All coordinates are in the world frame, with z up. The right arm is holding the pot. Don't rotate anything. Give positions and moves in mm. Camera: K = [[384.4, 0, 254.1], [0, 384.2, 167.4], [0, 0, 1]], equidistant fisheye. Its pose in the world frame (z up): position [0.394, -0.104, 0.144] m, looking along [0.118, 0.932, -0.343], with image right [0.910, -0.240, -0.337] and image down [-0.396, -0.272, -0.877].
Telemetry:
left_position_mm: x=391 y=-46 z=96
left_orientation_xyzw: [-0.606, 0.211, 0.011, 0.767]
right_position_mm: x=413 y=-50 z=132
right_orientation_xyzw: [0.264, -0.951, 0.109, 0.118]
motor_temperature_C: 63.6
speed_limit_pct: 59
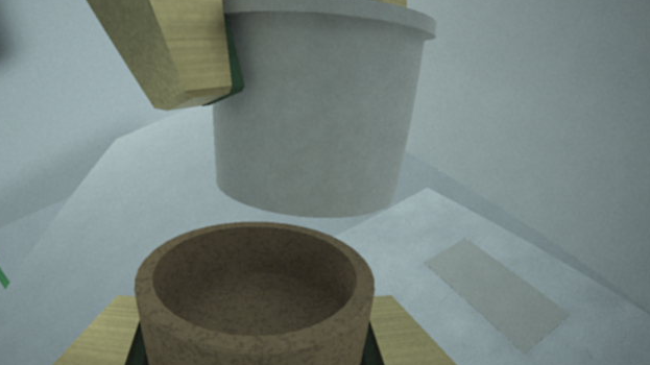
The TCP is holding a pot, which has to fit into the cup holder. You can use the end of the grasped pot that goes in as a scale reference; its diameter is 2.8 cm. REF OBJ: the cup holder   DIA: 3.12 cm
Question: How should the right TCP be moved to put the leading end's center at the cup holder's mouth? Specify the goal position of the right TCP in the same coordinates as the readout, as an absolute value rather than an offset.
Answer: x=400 y=-54 z=124
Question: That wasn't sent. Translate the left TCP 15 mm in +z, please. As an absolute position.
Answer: x=391 y=-46 z=111
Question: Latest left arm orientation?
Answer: [-0.606, 0.211, 0.011, 0.767]
